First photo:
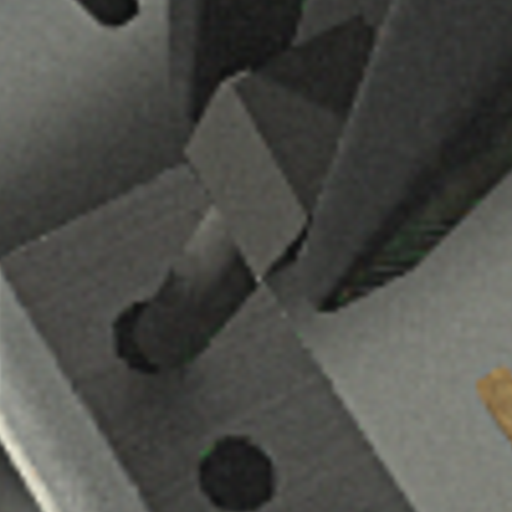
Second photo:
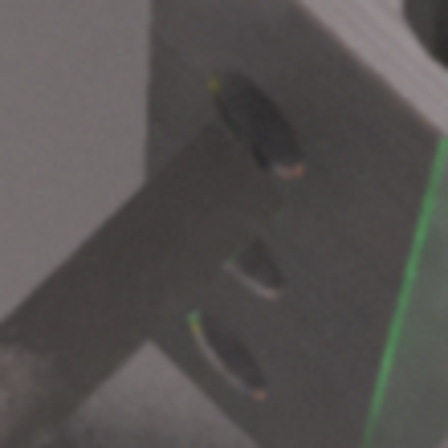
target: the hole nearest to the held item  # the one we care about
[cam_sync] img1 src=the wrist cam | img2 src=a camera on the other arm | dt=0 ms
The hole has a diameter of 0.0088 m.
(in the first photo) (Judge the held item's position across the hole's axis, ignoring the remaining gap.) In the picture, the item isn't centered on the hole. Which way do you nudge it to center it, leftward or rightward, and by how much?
Leftward, 2.2 mm
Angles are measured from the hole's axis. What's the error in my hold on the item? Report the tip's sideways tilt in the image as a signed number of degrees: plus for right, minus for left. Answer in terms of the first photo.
-7.1°
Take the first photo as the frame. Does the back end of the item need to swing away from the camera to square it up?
Yes
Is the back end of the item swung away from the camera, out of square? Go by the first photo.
No
